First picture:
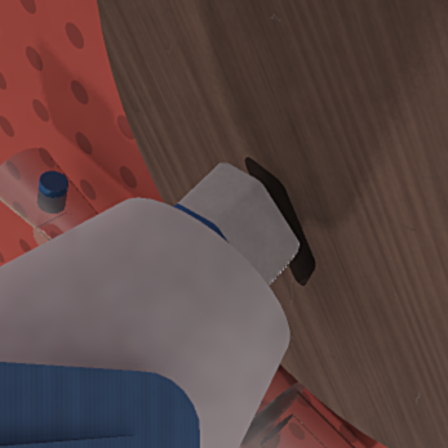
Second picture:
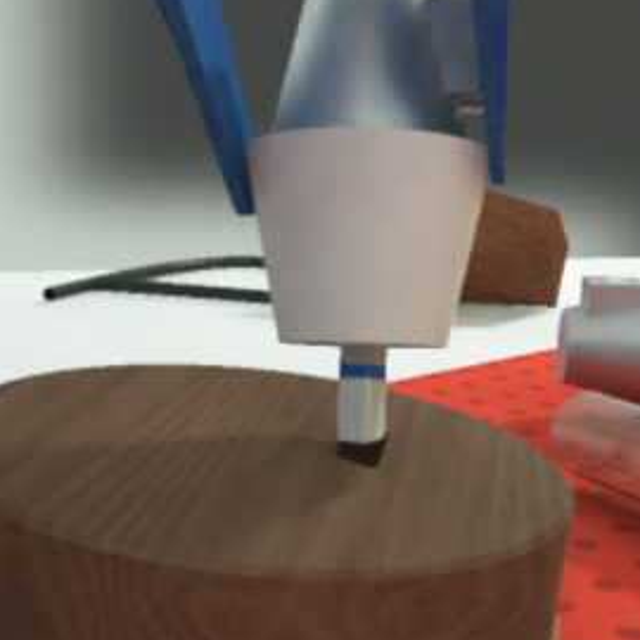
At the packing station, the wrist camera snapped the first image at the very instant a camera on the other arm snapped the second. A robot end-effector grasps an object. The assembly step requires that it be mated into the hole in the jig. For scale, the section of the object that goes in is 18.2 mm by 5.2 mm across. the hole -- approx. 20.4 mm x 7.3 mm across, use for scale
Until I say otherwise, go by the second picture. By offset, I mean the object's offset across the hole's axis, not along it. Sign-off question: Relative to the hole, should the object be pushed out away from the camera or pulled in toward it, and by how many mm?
Out away from the camera, 2.5 mm
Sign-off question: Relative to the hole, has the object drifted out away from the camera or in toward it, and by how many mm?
In toward the camera, 2.5 mm
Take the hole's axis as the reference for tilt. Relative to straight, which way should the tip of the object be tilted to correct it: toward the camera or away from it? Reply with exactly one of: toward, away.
away
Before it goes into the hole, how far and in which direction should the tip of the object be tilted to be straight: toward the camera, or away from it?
14° away from the camera
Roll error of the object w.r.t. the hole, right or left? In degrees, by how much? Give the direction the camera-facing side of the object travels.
left, 4°
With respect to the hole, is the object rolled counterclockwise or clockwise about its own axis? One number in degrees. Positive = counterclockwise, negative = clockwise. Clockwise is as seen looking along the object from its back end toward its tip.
-4
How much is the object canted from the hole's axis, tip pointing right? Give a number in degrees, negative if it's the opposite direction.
6
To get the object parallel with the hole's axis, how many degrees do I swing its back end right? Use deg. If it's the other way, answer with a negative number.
6
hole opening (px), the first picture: [285, 224]
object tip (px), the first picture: [269, 213]
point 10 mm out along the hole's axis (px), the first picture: [228, 256]
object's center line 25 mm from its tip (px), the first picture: [149, 339]
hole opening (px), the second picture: [360, 446]
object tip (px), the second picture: [359, 439]
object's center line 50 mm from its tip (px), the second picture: [369, 117]
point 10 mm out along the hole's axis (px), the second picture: [368, 385]
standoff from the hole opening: 1.8 mm
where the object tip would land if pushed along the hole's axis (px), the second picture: [358, 450]
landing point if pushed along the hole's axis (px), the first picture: [278, 208]
